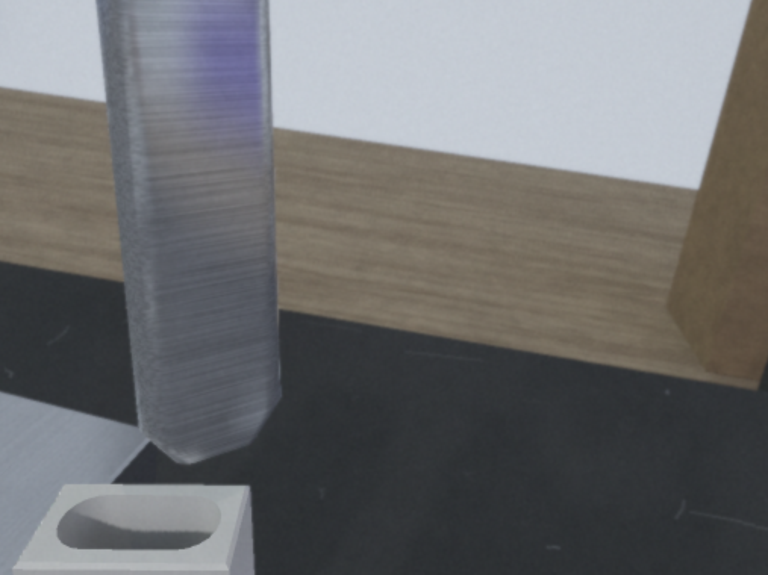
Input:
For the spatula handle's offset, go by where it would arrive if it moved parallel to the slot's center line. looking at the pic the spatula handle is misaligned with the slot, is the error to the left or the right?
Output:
to the right
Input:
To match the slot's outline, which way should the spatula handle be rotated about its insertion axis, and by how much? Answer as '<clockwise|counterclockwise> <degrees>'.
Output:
clockwise 31
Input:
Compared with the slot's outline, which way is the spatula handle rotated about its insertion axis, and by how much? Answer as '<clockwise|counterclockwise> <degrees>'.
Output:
counterclockwise 31
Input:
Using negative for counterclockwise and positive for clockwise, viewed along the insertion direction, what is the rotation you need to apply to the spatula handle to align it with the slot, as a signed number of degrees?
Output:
+31°
